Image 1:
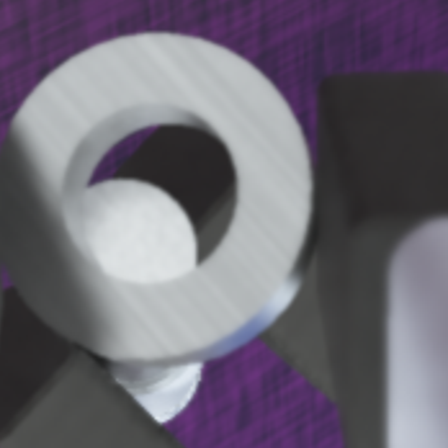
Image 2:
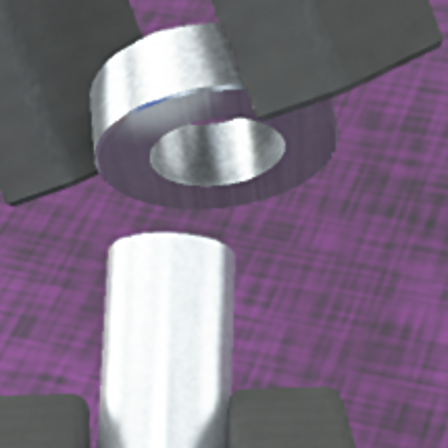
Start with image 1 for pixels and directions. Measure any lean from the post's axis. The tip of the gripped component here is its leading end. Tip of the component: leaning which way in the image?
Right
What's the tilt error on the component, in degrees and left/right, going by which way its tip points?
10° right
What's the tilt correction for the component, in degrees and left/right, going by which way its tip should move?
10° left
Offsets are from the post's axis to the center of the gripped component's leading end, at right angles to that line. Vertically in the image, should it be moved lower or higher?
Lower
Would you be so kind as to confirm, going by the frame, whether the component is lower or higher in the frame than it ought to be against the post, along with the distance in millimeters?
Higher, 2 mm
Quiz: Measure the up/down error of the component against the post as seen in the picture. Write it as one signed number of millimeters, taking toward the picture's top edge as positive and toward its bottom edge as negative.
+2 mm
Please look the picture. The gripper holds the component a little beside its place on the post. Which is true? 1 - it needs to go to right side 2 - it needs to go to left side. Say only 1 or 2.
2
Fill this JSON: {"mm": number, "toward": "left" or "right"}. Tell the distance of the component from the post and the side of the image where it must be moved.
{"mm": 3, "toward": "left"}
